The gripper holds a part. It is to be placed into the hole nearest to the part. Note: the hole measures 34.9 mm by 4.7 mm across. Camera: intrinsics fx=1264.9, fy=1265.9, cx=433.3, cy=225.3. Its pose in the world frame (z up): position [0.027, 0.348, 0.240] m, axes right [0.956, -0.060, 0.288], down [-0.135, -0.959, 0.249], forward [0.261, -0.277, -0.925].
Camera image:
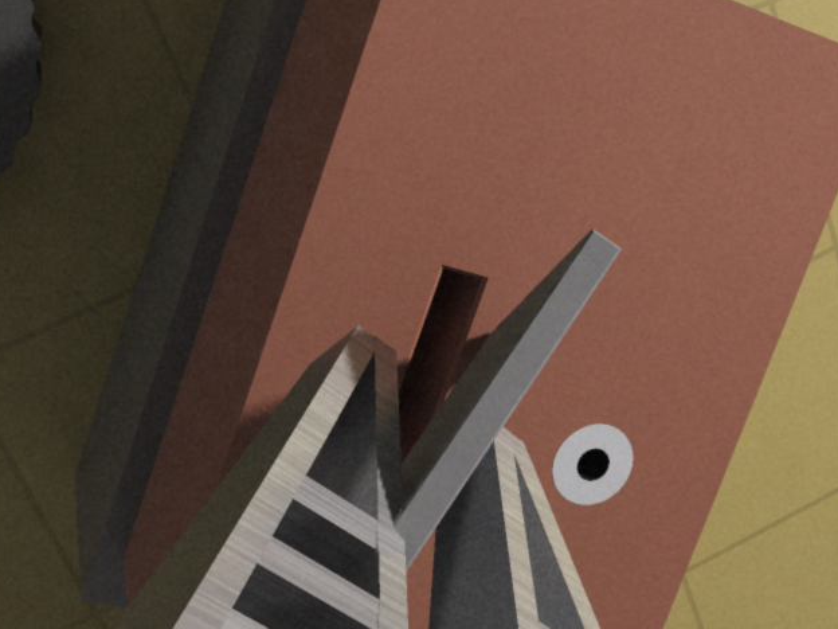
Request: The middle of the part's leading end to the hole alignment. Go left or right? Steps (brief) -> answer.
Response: Leading end at (416, 463), hole at (410, 423)
Gap along the axis ≈ 4.9 mm
Pushed straight in, it lands at (404, 444)
Its miss has a component of 7.1 px left
Scale that way ≈ 8.86 px/mm
Offset = 7.1 / 8.86 = 0.8 mm
Answer: Right
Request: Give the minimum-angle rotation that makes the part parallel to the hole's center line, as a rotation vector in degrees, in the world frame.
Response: [29, 7, 0]
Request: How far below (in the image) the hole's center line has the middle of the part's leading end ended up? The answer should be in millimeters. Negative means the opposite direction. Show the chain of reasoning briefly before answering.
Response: Leading end at (416, 463), hole at (410, 423)
Gap along the axis ≈ 4.9 mm
Pushed straight in, it lands at (404, 444)
Its miss has a component of 20.2 px down in the image
Scale that way ≈ 8.43 px/mm
Offset = 20.2 / 8.43 = 2.4 mm
Answer: 2.4
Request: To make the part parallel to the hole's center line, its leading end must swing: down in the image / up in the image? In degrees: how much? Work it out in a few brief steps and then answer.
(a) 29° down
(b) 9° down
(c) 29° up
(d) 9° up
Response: Leading end at (416, 463)
30 mm back along its center line: (450, 443)
If it were straight, that would be at (514, 613)
The difference has a component of 155.2 px up in the image
At about 10.81 px/mm, that's 155.2 / 10.81 = 14.4 mm
Its back end leans asin(14.4 / 30) = 29° that way, so its leading end points down in the image
Answer: c
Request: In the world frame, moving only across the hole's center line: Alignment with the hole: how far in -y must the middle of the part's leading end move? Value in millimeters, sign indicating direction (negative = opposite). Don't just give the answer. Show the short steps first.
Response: Move right ≈ 0.8 mm, along [1.00, -0.06, 0.00]
Move down in the image ≈ -2.4 mm, along [-0.06, -1.00, 0.00]
y: 0.8 × -0.06 + -2.4 × -1.0 = 2.4 mm
Answer: -2.4
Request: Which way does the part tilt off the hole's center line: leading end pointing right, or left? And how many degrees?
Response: Right, 9°
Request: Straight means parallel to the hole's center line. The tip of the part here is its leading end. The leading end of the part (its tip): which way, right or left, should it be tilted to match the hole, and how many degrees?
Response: Left, 9°
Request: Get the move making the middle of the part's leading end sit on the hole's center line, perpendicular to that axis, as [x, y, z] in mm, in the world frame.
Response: [0.9, 2.3, 0.0]
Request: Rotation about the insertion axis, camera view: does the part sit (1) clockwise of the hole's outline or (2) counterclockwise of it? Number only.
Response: 1
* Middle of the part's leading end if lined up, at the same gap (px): (423, 441)
